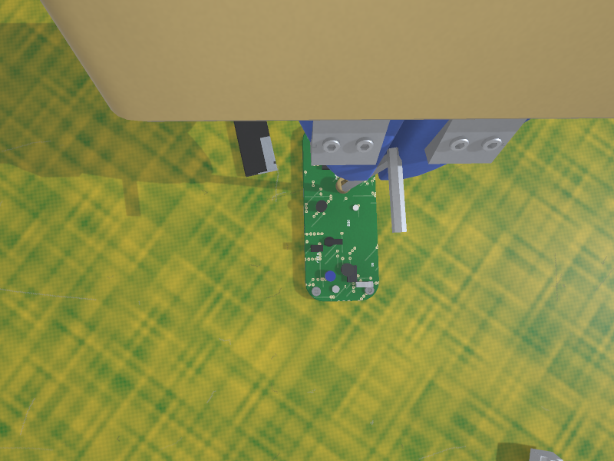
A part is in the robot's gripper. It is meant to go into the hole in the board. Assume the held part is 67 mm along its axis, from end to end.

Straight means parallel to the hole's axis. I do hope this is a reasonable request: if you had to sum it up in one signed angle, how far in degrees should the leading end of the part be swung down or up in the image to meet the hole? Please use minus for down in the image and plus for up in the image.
-3°
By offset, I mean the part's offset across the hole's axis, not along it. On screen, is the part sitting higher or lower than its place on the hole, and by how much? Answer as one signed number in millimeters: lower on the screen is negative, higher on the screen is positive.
-2.7 mm
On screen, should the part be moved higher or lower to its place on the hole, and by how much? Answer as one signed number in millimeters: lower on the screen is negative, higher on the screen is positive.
+2.7 mm
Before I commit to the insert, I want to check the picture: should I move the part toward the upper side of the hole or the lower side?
Move it toward the upper side in the picture.
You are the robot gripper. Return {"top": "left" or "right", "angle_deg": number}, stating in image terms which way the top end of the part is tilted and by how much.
{"top": "right", "angle_deg": 4}
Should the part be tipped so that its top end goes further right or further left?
left
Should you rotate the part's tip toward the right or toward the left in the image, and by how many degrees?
Toward the right, 4°
